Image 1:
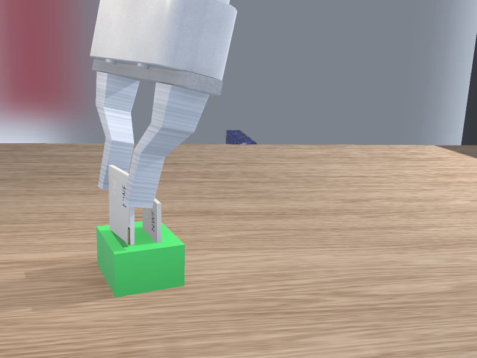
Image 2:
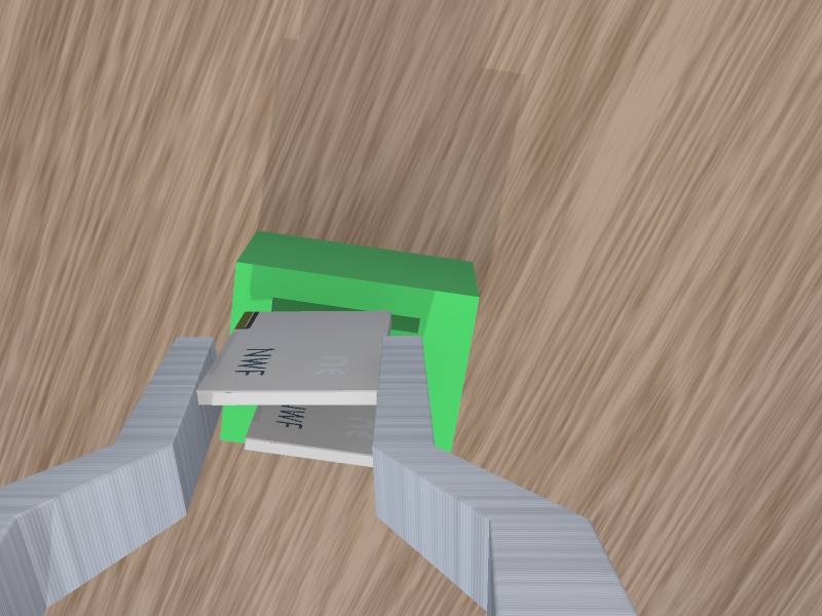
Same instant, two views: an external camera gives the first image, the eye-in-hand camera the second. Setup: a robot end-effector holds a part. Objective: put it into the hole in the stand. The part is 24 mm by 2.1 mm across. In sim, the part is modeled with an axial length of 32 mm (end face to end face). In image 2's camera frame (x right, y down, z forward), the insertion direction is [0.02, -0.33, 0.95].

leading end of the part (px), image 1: (121, 236)
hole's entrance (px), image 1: (119, 238)
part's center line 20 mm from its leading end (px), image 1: (121, 195)
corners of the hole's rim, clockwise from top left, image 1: (110, 230), (115, 230), (128, 246), (122, 247)
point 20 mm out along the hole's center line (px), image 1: (118, 197)
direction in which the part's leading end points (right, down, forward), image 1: [-0.05, 0.97, 0.25]
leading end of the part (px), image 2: (318, 316)
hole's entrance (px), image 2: (345, 315)
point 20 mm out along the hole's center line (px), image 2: (335, 361)
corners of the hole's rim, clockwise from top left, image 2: (272, 297), (420, 318), (417, 333), (271, 312)
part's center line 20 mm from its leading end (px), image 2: (300, 363)
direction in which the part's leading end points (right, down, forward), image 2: [0.05, -0.32, 0.95]
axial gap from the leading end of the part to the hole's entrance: 2 mm
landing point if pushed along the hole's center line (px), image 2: (319, 312)
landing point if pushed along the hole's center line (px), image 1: (121, 241)
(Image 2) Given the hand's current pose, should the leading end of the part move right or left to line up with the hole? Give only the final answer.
right
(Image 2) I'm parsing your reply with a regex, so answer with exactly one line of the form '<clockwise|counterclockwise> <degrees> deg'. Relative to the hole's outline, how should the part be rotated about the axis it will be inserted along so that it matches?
clockwise 9.6 deg
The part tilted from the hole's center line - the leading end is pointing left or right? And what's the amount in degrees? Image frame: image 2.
1.4° right
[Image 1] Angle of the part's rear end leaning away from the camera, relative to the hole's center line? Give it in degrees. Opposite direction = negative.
-1.4
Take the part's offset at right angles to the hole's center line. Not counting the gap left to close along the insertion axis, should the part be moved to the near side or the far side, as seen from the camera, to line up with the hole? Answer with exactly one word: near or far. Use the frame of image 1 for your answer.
far
